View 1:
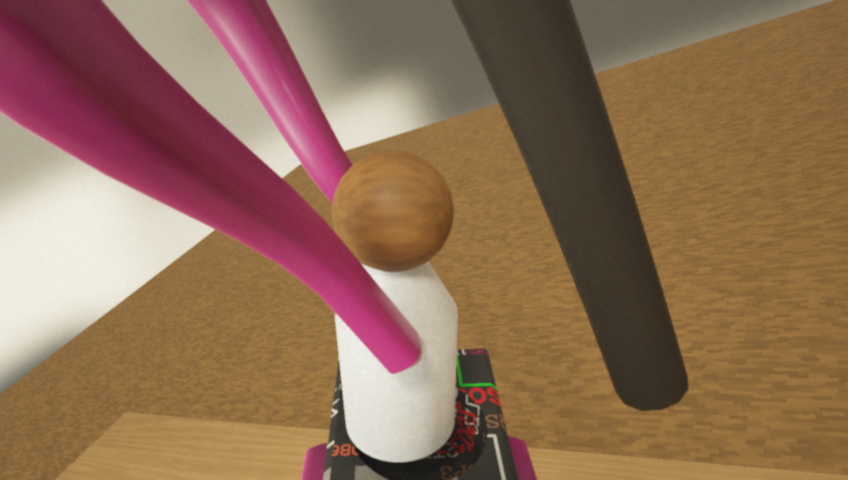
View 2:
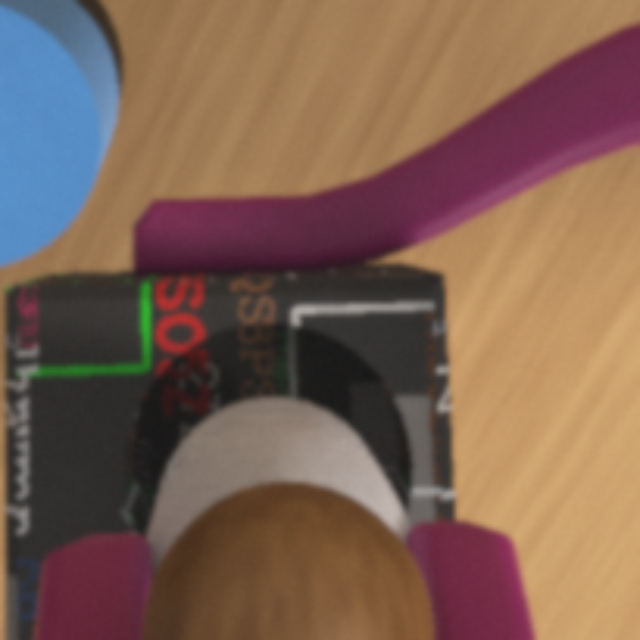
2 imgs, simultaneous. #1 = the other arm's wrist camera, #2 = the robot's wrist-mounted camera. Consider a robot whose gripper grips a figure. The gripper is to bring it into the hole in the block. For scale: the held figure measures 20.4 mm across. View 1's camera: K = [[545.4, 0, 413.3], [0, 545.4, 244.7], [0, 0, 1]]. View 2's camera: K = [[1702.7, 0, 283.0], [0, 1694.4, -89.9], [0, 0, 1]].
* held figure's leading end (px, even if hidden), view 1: (400, 419)
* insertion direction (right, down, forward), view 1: [0.01, 0.88, 0.48]

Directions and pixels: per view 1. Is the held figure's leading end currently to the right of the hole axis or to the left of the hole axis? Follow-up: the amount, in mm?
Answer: left, 4 mm

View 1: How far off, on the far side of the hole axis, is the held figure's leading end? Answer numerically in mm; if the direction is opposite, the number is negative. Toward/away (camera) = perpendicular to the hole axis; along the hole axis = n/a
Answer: 0

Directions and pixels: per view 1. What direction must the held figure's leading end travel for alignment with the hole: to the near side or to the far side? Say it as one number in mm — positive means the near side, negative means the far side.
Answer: 0

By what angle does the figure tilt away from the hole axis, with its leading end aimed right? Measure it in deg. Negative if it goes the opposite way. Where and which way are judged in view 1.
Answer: 0
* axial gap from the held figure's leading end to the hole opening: 2 mm
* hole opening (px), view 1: (419, 426)
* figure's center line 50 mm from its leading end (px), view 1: (391, 170)
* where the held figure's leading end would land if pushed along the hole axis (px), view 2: (271, 511)
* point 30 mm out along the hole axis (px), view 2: (276, 529)
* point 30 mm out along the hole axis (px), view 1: (418, 296)
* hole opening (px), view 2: (268, 469)
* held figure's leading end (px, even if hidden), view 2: (272, 516)

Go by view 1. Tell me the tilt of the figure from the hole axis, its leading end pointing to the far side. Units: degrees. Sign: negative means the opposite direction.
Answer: 0
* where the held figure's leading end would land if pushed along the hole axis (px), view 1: (400, 428)

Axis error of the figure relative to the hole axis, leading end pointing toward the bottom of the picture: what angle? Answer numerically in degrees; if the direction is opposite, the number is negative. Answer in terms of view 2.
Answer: 0

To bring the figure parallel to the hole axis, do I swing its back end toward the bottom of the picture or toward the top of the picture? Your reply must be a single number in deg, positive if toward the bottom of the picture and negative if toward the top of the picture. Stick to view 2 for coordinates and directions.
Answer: 0

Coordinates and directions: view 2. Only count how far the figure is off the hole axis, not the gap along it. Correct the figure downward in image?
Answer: No

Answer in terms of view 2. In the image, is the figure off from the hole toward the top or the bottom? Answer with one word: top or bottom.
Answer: bottom
